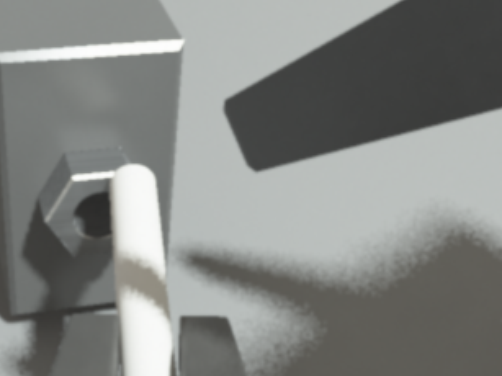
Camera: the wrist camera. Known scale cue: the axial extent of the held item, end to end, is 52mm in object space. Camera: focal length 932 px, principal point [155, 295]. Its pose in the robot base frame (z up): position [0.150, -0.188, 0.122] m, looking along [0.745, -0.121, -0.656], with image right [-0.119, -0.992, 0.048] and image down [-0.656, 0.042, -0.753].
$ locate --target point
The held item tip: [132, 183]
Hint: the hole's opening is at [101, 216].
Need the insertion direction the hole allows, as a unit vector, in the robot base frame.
[0.99, 0.13, 0.00]

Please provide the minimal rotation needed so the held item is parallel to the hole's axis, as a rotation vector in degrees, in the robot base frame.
[0, 2, 10]

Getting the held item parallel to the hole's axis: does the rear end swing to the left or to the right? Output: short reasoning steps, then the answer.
Tip at [132, 183]
30 mm back along its center line: [143, 316]
If it were straight, that would be at [182, 307]
The difference has a component of 39.6 px to the left
At about 7.37 px/mm, that's 39.6 / 7.37 = 5.4 mm
Its rear end leans asin(5.4 / 30) = 10° that way, so its tip points to the right
Answer: Right

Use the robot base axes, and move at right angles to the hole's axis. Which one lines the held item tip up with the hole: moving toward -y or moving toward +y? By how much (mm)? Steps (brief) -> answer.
Move to the right ≈ -6.6 mm, along [0.12, -0.94, 0.31]
Move away from the viewer ≈ 5.3 mm, along [0.04, -0.30, -0.95]
y: -6.6 × -0.94 + 5.3 × -0.3 = 4.6 mm
Answer: 4.6 mm +y

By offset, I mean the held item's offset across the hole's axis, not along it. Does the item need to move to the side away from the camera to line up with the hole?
Yes

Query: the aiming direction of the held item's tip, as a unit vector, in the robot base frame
[1.00, -0.05, 0.04]

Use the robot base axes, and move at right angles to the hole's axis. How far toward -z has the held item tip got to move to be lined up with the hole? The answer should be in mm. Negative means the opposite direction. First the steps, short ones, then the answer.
Move to the right ≈ -6.6 mm, along [0.12, -0.94, 0.31]
Move away from the viewer ≈ 5.3 mm, along [0.04, -0.30, -0.95]
z: -6.6 × 0.31 + 5.3 × -0.95 = -7.1 mm
Answer: 7.1

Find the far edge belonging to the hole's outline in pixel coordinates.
[109, 236]

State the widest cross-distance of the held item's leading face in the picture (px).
45

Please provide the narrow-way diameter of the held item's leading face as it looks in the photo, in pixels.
36

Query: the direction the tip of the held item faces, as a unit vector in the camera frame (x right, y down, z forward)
[-0.07, -0.69, 0.72]

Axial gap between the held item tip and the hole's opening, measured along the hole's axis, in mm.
1.8 mm

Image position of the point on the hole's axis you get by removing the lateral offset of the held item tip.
[103, 222]

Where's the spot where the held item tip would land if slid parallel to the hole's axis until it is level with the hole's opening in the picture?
[129, 177]
